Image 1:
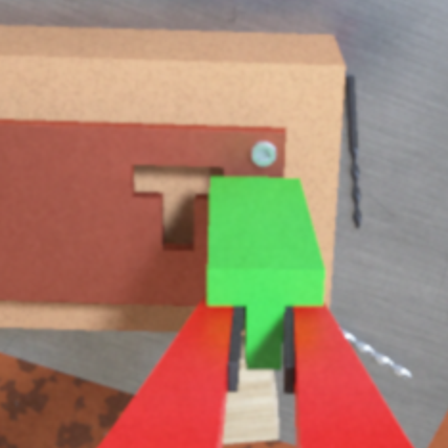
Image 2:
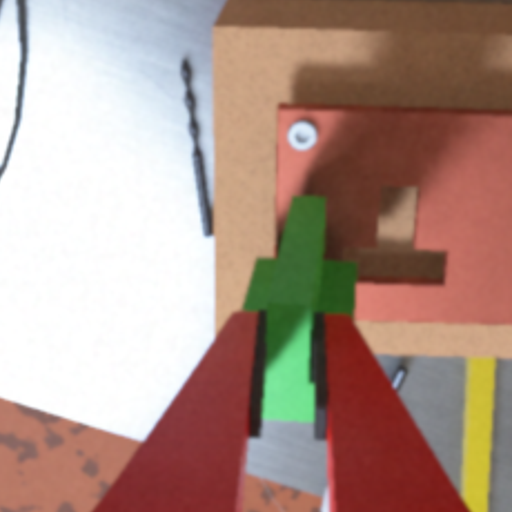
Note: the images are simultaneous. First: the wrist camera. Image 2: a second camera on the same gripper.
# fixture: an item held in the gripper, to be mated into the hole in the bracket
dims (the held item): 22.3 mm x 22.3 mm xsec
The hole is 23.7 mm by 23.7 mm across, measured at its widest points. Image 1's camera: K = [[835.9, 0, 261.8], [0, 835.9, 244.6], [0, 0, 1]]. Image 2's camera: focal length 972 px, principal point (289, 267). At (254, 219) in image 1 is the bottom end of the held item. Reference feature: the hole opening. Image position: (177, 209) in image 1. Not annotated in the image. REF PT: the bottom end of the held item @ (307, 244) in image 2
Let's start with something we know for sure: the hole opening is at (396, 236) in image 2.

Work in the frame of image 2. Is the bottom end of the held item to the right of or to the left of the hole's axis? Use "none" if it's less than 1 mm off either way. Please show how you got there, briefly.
Tip at (307, 244), hole at (396, 236)
Gap along the axis ≈ 5.8 mm
Pushed straight in, it lands at (307, 234)
Its miss has a component of 88.6 px left
Scale that way ≈ 4.47 px/mm
Offset = 88.6 / 4.47 = 19.8 mm
=> Left

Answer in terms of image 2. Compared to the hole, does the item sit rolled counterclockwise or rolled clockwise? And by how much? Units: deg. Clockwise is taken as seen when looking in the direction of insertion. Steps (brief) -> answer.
Across its tip, its midline runs from (256, 241) to (358, 247)
Matched to the hole, that would run from (256, 241) to (358, 247)
So it's rolled about 0°
=> 0°

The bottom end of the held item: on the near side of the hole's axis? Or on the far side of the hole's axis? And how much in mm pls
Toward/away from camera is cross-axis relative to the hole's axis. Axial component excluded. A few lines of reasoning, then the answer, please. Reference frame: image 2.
Image 2: tip at (307, 244), hole at (396, 236)
Image 1: tip at (254, 219), hole at (177, 209)
Let g be the gap along the axis, d the offset away from image 2's camera, and s the offset to the right in image 2
s ≈ -19.8 mm
In image 2 it looks -2.9 mm out along the axis: 0.38 g + 0.92 d + 0.11 s = -2.9
In image 1 it looks -3.2 mm out along the axis: 0.37 g - 0.84 d + 0.4 s = -3.2
Solving: g = 5.7 mm, d = -3.1 mm
=> Near side, 3.1 mm

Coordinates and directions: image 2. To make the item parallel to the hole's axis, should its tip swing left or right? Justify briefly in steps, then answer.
Tip at (307, 244)
50 mm back along its center line: (289, 352)
If it were straight, that would be at (307, 353)
The difference has a component of 18.4 px left
At about 5.8 px/mm, that's 18.4 / 5.8 = 3.2 mm
Its back end leans asin(3.2 / 50) = 4° that way, so its tip points right
=> Left
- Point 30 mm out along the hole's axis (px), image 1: (163, 256)
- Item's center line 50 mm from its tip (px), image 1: (264, 311)
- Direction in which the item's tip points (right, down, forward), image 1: [-0.05, -0.40, 0.92]
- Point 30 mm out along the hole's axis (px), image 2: (409, 293)
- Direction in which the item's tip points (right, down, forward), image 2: [0.08, -0.39, 0.92]
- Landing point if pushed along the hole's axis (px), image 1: (254, 211)
